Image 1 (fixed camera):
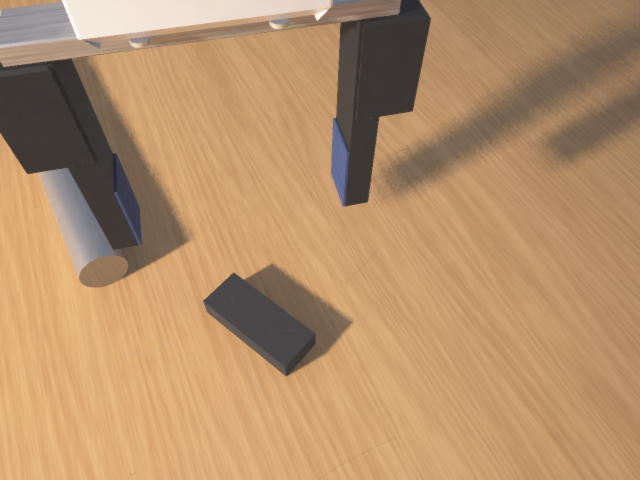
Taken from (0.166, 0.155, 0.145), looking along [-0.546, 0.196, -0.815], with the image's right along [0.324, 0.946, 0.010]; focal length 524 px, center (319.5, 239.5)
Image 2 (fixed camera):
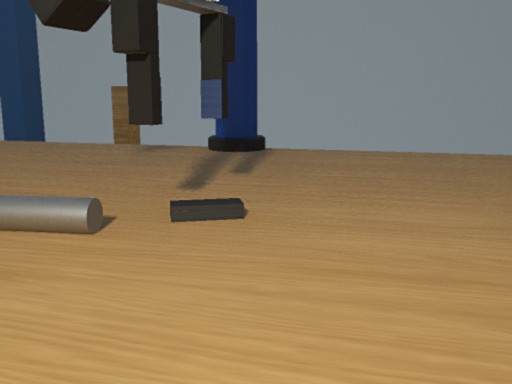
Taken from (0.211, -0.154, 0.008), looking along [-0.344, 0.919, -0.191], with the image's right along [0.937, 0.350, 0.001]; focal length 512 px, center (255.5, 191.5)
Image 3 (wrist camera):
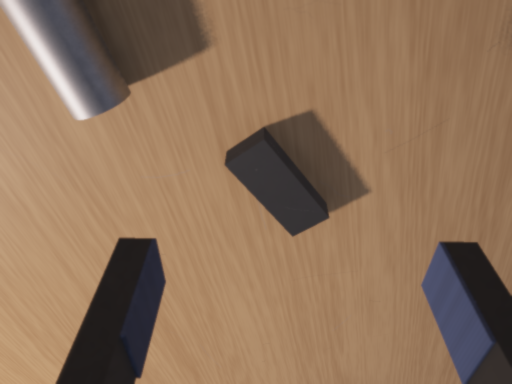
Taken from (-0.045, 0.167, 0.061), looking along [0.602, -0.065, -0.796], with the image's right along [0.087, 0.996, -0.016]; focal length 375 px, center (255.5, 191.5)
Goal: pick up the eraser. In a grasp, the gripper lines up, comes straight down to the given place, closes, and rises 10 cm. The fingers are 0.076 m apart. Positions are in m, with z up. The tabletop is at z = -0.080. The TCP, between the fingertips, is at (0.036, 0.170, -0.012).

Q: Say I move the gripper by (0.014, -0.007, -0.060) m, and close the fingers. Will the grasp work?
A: Yes
